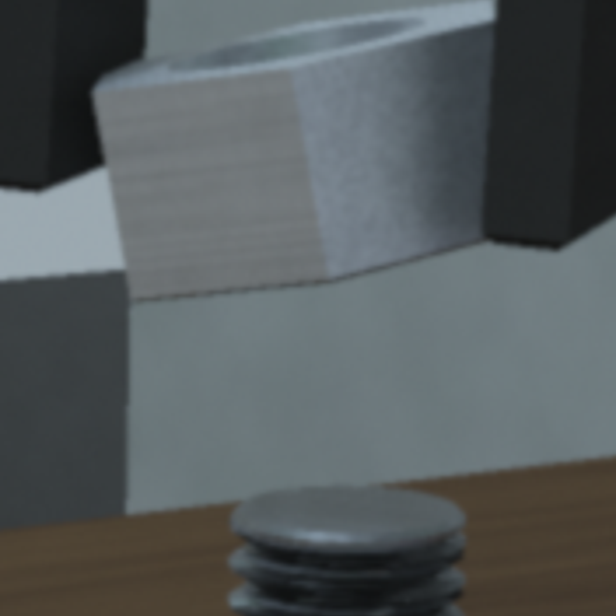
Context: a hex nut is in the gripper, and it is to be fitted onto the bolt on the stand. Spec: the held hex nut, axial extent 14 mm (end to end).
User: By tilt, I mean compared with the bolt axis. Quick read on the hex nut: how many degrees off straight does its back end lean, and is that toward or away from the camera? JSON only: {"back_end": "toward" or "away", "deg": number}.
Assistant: {"back_end": "away", "deg": 1.9}
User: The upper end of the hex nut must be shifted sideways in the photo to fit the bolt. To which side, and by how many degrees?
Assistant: Right, 11.4°
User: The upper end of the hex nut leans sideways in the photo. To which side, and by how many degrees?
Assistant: Left, 11.4°
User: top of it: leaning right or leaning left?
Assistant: left
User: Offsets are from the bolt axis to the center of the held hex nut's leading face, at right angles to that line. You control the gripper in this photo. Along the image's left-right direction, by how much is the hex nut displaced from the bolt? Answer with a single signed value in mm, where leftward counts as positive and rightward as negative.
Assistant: +1.3 mm
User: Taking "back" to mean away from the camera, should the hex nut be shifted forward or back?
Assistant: back
